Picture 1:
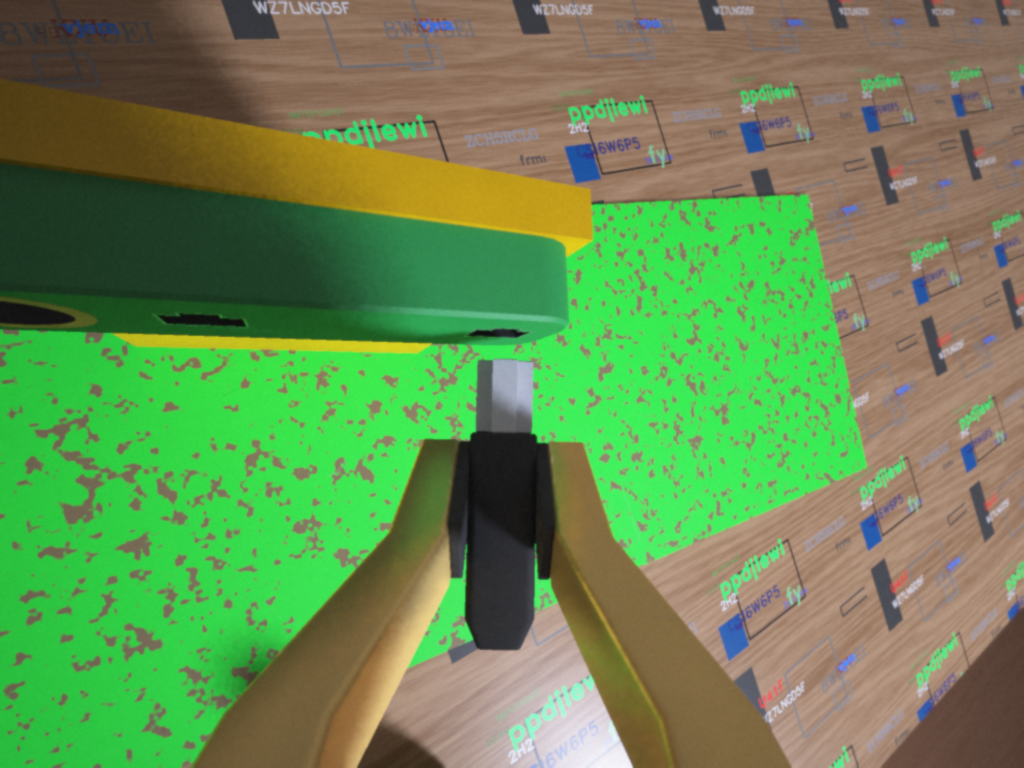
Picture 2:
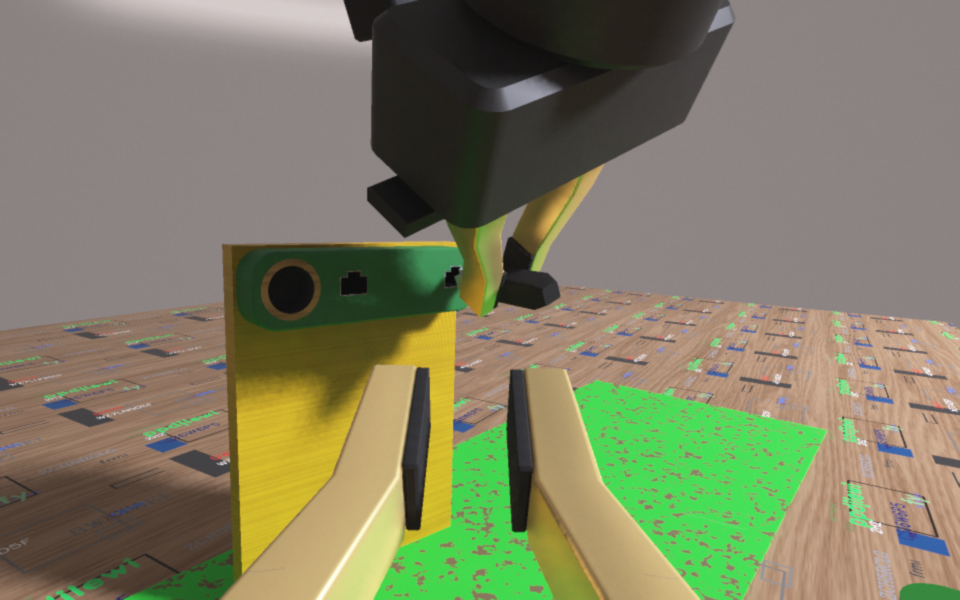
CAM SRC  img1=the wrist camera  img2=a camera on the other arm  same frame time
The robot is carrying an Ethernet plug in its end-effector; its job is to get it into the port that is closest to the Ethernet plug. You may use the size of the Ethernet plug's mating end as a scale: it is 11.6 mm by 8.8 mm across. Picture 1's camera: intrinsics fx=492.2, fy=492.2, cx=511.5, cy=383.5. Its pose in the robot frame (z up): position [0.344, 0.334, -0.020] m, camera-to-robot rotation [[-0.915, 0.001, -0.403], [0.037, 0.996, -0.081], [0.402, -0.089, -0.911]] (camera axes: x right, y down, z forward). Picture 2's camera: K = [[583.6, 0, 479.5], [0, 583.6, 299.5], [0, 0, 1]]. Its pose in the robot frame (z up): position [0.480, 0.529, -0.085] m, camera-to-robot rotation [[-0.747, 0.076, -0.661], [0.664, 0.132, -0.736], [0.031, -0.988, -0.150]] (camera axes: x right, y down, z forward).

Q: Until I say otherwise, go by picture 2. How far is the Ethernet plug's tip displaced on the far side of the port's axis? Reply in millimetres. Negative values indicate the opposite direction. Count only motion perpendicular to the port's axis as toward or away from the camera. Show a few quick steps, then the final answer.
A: Picture 2: tip at (465, 277), port at (455, 278)
Picture 1: tip at (505, 362), port at (497, 333)
Let g be the gap along the axis, d the offset away from picture 2's camera, and s the offset downward in picture 2
s ≈ -1.3 mm
In picture 2 it looks 4.7 mm out along the axis: 0.64 g + 0.77 d = 4.7
In picture 1 it looks 6.1 mm out along the axis: 0.98 g + 0.1 d + 0.15 s = 6.1
Solving: g = 6.3 mm, d = 0.8 mm
Final answer: 0.8

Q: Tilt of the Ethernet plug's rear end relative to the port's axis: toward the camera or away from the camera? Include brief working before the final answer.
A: If it were straight, the Ethernet plug would be seen about 41° from end-on
It's seen about 37° from end-on
Its rear end leans 41 - 37 = 4° toward the camera, so its tip points away from the camera
Final answer: Toward

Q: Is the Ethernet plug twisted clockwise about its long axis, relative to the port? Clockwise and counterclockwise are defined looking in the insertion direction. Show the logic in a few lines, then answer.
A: Across its tip, its midline runs from (462, 269) to (468, 286)
Matched to the port, that would run from (465, 268) to (465, 287)
So it's rolled about 23° counterclockwise
Final answer: No
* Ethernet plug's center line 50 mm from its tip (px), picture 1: (499, 606)
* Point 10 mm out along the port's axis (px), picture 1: (499, 379)
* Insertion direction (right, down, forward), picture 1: [-0.04, -1.00, 0.08]
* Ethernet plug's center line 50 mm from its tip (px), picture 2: (539, 291)
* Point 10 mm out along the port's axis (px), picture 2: (468, 281)
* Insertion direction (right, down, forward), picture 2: [-0.66, -0.13, 0.74]
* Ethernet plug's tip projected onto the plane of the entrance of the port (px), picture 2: (457, 276)
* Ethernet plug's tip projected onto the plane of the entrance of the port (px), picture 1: (504, 333)
